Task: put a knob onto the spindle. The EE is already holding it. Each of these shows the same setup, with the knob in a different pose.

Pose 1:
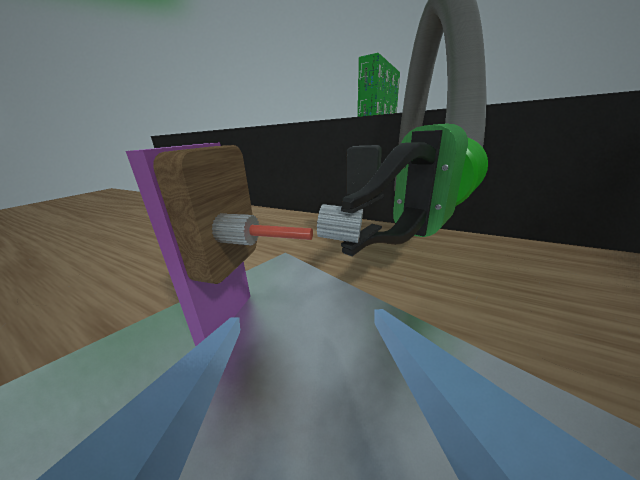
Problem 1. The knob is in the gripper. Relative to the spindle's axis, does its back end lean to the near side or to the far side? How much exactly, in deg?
2° to the far side
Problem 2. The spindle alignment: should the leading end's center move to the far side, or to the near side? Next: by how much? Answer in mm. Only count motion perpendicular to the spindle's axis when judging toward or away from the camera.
2.5 mm to the near side
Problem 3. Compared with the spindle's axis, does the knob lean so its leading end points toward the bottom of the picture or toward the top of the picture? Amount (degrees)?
5° up
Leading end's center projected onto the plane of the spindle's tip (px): (313, 220)

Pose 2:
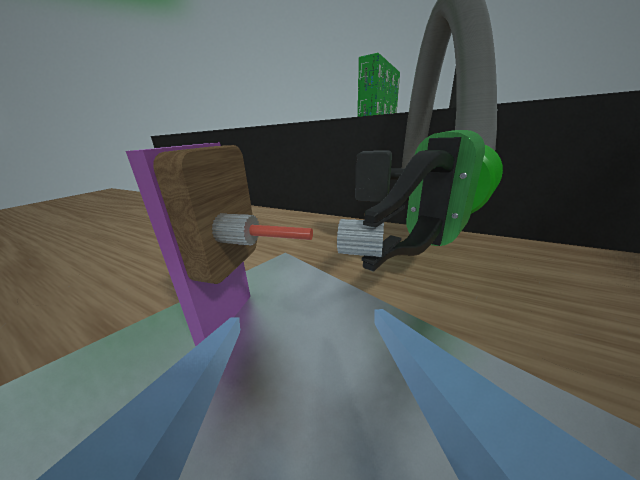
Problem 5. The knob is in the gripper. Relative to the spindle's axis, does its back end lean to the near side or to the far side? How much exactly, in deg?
0°
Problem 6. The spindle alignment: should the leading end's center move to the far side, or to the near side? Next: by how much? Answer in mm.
0.0 mm
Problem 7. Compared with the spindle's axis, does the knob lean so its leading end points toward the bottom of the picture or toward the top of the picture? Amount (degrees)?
0°
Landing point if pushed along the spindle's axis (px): (311, 234)

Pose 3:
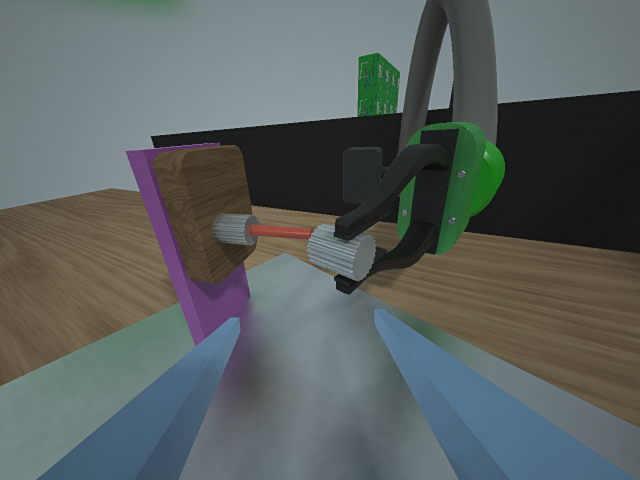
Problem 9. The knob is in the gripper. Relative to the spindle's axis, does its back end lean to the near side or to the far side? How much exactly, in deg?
22° to the near side
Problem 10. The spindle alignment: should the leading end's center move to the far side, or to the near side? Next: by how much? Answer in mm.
26.2 mm to the far side
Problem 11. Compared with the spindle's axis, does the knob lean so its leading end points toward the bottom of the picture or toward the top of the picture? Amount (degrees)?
10° up
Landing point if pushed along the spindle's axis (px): (296, 242)

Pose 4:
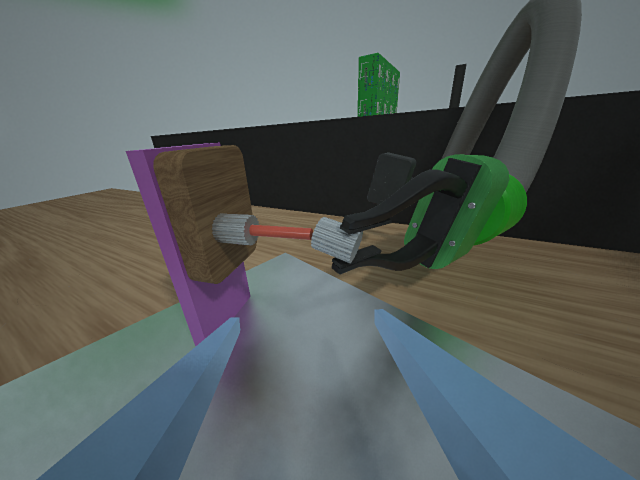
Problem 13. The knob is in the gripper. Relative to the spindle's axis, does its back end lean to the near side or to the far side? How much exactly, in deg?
5° to the near side
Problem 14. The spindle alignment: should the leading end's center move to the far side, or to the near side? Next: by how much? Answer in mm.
0.5 mm to the far side
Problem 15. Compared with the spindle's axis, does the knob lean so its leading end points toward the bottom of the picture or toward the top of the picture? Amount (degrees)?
16° up
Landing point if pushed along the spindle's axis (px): (311, 232)

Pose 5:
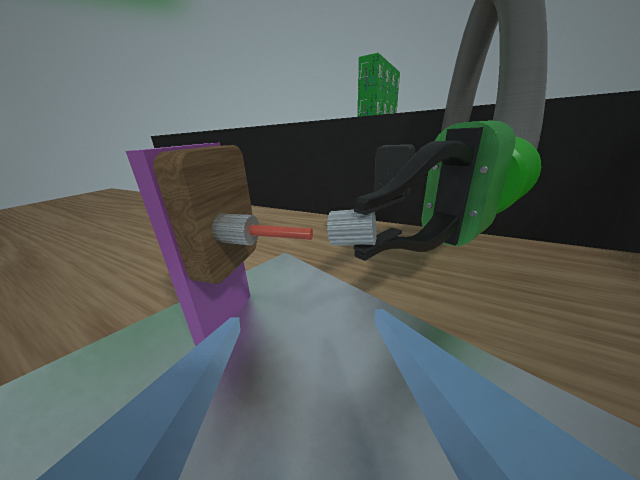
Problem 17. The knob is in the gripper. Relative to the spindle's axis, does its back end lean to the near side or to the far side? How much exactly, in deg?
5° to the near side
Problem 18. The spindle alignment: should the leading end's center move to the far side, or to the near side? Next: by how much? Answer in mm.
1.6 mm to the far side
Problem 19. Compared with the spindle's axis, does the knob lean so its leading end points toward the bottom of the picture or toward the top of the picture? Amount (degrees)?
6° down
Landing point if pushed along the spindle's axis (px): (311, 227)

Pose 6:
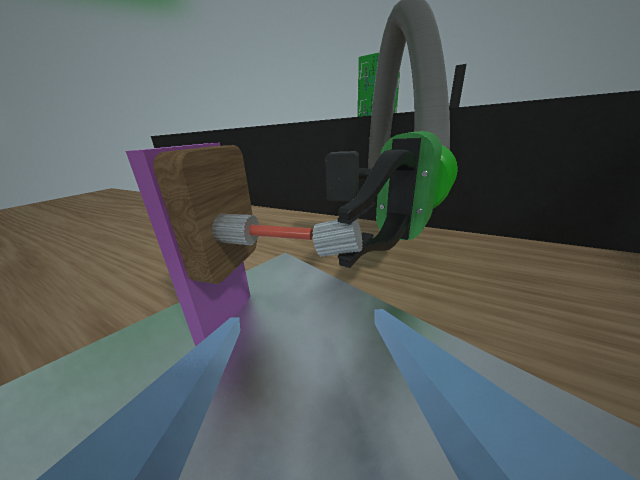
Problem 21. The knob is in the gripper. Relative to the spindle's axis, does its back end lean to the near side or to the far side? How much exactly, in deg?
7° to the near side
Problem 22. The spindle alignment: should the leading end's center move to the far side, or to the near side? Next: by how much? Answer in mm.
1.5 mm to the near side
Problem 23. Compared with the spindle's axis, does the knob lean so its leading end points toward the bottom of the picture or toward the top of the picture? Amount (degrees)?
13° down
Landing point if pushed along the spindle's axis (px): (311, 239)

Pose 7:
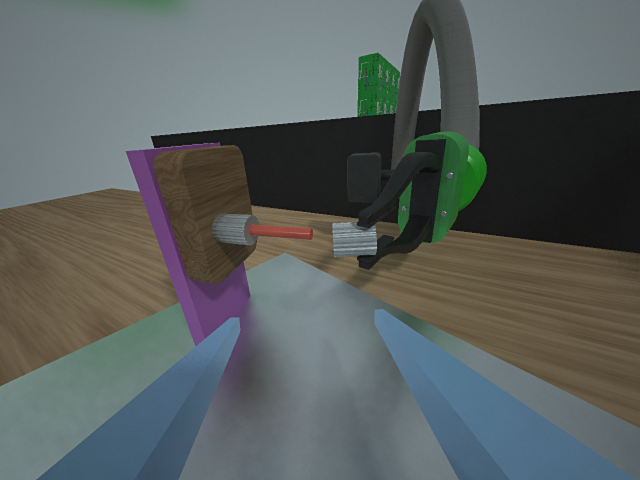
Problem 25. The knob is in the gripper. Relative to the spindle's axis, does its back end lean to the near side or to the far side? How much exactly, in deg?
10° to the far side
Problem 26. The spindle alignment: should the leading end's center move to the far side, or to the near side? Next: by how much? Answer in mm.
2.2 mm to the near side
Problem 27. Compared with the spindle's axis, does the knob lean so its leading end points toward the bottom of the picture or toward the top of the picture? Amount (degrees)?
7° down
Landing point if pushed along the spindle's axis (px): (312, 238)

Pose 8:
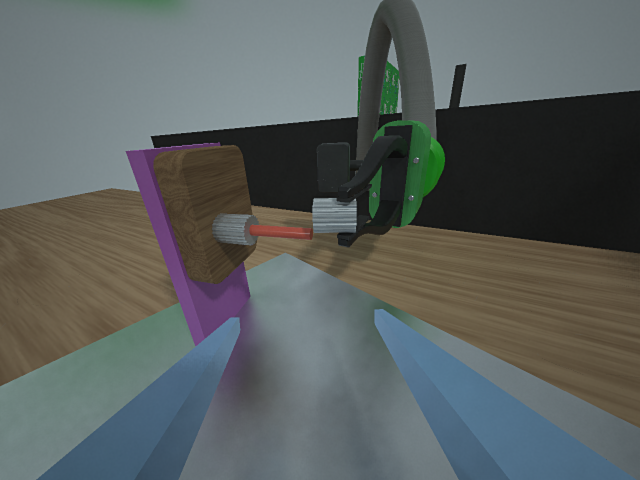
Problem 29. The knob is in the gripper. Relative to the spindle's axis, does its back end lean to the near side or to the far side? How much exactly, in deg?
10° to the far side
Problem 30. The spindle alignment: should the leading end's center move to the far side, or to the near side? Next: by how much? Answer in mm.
3.2 mm to the far side
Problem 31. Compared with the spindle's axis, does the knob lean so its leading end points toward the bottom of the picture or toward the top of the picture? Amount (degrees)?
4° down
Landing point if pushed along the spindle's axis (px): (310, 215)
